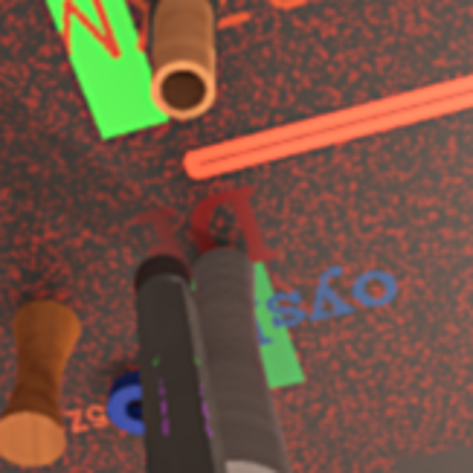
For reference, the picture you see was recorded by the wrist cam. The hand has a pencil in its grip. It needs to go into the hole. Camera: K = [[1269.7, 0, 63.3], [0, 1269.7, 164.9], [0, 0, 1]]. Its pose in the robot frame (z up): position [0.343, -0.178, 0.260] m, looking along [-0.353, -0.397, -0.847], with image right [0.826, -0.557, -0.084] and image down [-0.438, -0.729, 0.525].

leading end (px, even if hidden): [162, 279]
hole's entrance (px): [182, 90]
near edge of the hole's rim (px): [183, 69]
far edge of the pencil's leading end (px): [162, 300]
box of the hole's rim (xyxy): [159, 69, 206, 111]
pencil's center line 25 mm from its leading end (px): [170, 341]
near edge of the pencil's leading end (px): [162, 257]
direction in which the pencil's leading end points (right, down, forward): [0.03, -0.25, 0.97]
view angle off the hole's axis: 28 degrees
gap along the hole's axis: 61.7 mm
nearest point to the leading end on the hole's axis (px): [181, 278]
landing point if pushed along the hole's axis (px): [167, 91]
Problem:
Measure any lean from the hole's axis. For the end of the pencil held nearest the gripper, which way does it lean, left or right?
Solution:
right
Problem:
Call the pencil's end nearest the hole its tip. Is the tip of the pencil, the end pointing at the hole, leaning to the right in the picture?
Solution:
No
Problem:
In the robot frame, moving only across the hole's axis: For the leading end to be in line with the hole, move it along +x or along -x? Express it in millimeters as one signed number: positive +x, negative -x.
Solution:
+2.6
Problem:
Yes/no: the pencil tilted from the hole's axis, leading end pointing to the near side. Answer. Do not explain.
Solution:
no
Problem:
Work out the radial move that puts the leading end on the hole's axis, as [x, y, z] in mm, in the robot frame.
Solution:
[2.6, -1.3, 0.0]
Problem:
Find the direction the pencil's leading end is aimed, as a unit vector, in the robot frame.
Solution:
[-0.20, -0.22, -0.95]
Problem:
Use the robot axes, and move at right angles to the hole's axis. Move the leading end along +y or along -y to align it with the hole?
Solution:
-y
